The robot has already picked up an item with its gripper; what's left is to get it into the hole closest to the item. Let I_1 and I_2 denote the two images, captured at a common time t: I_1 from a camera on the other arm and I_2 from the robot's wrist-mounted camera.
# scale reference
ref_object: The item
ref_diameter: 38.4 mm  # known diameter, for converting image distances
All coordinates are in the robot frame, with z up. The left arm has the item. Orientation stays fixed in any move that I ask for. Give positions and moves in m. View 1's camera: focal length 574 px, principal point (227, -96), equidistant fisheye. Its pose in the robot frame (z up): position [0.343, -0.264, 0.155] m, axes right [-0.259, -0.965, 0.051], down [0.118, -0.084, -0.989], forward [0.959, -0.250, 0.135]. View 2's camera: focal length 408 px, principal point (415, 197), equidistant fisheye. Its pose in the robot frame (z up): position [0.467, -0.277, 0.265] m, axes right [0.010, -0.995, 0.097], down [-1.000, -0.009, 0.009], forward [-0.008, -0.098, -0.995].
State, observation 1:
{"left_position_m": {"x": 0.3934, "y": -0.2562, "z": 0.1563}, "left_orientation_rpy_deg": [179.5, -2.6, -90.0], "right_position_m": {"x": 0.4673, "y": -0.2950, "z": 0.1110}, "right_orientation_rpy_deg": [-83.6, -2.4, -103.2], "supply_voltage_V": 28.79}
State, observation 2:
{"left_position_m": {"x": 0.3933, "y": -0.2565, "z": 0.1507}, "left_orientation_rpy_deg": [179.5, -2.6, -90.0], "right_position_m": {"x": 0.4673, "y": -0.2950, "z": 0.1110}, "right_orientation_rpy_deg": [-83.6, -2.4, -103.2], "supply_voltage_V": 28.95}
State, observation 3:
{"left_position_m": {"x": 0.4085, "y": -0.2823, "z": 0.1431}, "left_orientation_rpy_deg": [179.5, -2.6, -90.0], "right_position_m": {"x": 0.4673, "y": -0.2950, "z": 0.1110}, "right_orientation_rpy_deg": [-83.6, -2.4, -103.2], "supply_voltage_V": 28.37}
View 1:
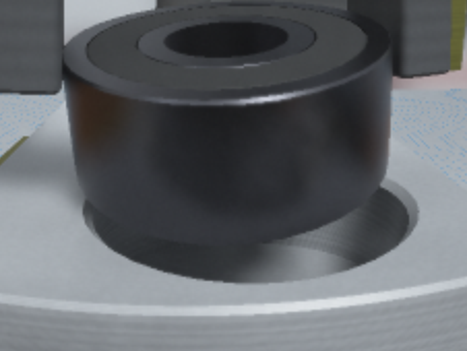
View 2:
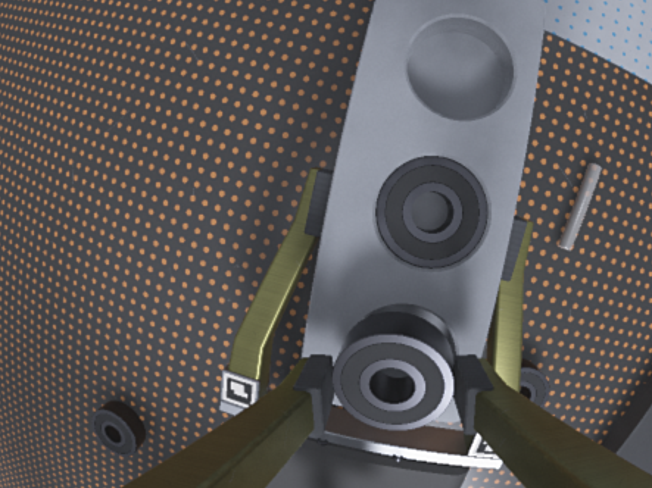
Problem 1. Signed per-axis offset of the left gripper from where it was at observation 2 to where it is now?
{"x": 0.0152, "y": -0.0258, "z": -0.0076}
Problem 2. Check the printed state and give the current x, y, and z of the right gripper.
{"x": 0.4673, "y": -0.2950, "z": 0.1110}
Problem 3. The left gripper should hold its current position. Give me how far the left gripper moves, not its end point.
{"x": 0.0000, "y": 0.0000, "z": 0.0000}
